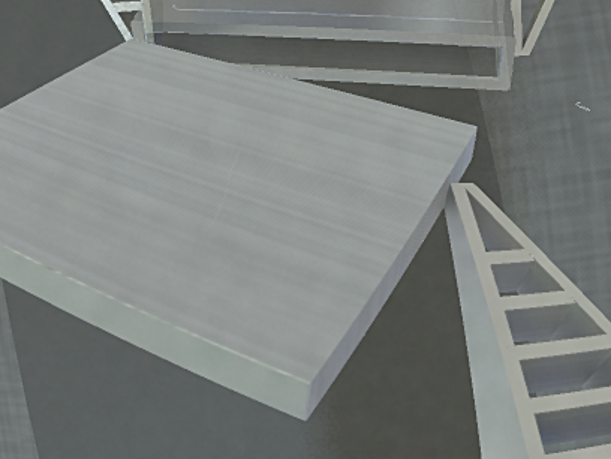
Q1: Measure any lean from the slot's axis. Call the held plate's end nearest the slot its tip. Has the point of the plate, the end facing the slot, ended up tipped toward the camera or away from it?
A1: Away from it
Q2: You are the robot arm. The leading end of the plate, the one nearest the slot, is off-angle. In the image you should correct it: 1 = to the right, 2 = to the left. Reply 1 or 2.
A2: 2
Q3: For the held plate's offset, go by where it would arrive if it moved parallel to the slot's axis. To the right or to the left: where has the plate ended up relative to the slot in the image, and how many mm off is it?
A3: To the left, 3.4 mm
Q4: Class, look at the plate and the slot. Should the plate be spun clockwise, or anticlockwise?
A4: anticlockwise
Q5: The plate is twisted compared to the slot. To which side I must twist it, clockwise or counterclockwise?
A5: Counterclockwise
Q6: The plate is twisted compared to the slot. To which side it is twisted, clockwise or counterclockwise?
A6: Clockwise
